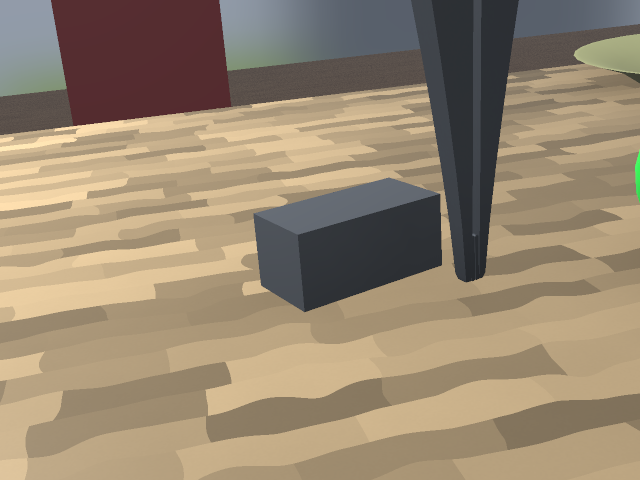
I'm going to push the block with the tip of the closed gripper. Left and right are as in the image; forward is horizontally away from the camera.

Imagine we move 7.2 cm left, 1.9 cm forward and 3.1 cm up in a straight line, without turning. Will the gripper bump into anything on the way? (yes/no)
yes
